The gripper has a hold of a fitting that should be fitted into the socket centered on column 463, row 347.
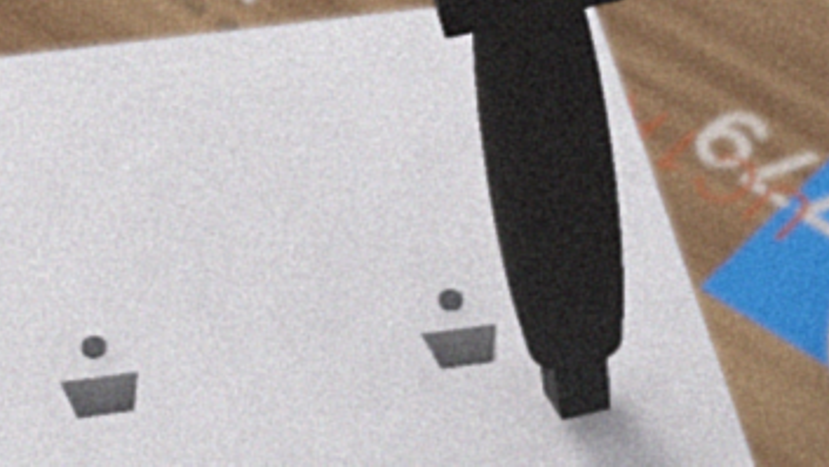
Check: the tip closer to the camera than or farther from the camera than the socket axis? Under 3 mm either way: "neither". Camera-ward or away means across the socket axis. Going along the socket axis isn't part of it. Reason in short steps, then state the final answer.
Tip at (581, 401), socket at (463, 347)
Gap along the axis ≈ 0.7 mm
Pushed straight in, it lands at (580, 407)
Its miss has a component of 47.7 px closer to the camera
Scale that way ≈ 10.05 px/mm
Offset = 47.7 / 10.05 = 4.7 mm
Final answer: closer
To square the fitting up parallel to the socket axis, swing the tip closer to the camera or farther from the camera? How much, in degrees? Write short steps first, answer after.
If it were straight, the fitting would be seen about 40° from end-on
It's seen about 45° from end-on
Its back end leans 45 - 40 = 5° farther from the camera, so its tip points closer to the camera
Final answer: 5 deg farther
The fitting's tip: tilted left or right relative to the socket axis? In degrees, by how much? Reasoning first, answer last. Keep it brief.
Tip at (581, 401)
30 mm back along its center line: (541, 103)
If it were straight, that would be at (613, 129)
The difference has a component of 74.4 px left
At about 14.15 px/mm, that's 74.4 / 14.15 = 5.3 mm
Its back end leans asin(5.3 / 30) = 10° that way, so its tip points right
Final answer: 10 deg right
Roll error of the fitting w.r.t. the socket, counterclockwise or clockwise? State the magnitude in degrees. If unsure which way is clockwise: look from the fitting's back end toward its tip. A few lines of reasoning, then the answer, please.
Across its tip, its midline runs from (548, 408) to (614, 393)
Matched to the socket, that would run from (549, 409) to (614, 393)
So it's rolled about 1° clockwise
Final answer: 1 deg clockwise
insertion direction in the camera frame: [-0.05, 0.74, 0.67]
